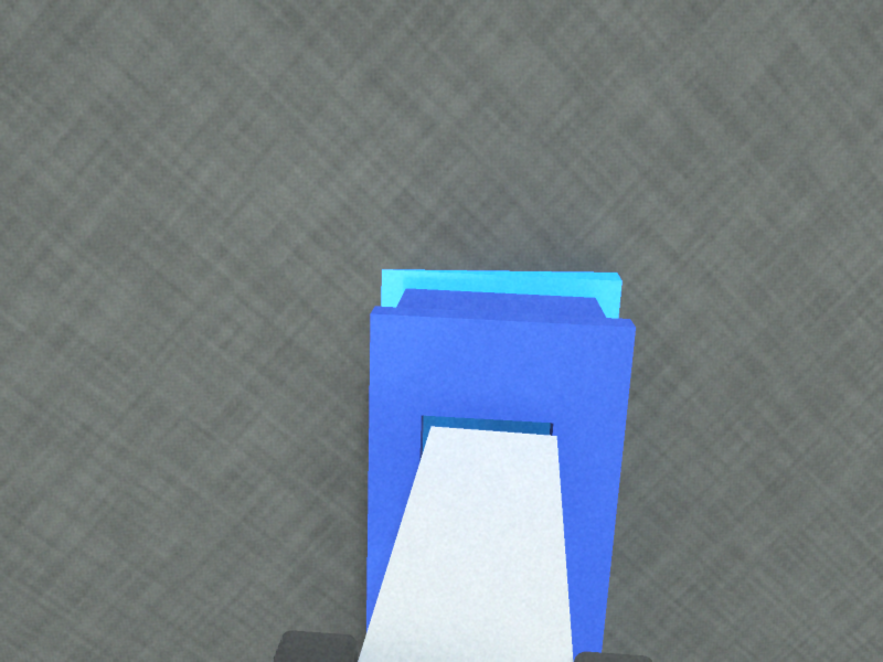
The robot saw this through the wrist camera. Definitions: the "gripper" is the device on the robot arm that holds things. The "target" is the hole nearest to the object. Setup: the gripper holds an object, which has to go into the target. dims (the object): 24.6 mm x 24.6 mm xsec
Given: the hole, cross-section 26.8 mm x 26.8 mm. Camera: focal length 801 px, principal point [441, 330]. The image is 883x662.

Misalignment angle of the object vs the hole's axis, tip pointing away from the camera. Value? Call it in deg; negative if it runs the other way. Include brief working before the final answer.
If it were straight, the object would be seen about 26° from end-on
It's seen about 27° from end-on
Its tail end leans 27 - 26 = 1° farther from the camera, so its tip points closer to the camera
Answer: -1
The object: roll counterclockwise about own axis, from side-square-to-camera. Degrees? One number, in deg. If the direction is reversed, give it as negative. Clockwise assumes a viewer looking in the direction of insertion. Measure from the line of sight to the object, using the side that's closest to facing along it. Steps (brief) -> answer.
Across its tip, its midline runs from [429, 482] to [552, 492]
Square to the camera, that would run from [429, 479] to [551, 495]
So it's rolled about 3° counterclockwise
Answer: 3
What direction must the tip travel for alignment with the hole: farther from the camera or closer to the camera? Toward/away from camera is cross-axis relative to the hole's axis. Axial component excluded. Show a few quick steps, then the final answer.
Tip at [490, 487], hole at [483, 479]
Gap along the axis ≈ 5.5 mm
Pushed straight in, it lands at [490, 475]
Its miss has a component of 4.5 px closer to the camera
Scale that way ≈ 4.42 px/mm
Offset = 4.5 / 4.42 = 1.0 mm
Answer: farther
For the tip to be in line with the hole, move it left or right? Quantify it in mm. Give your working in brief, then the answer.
Tip at [490, 487], hole at [483, 479]
Gap along the axis ≈ 5.5 mm
Pushed straight in, it lands at [490, 475]
Its miss has a component of 6.6 px right
Scale that way ≈ 4.84 px/mm
Offset = 6.6 / 4.84 = 1.4 mm
Answer: left, 1.4 mm
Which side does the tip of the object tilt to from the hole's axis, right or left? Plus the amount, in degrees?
right, 3 degrees
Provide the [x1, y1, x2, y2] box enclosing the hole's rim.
[417, 415, 553, 541]
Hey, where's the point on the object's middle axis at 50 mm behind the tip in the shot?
[472, 651]
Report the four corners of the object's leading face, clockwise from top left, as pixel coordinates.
[431, 425], [556, 435], [547, 547], [427, 536]
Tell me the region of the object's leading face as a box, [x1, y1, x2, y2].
[427, 425, 556, 547]
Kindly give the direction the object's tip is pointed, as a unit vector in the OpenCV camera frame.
[0.11, -0.27, 0.96]
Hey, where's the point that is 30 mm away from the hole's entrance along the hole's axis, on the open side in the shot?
[481, 557]
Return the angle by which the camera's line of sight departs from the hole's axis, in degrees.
26 degrees
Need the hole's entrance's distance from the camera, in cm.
16.9 cm
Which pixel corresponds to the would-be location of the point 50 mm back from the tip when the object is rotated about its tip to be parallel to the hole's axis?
[488, 649]
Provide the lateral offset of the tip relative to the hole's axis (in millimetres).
1.7 mm
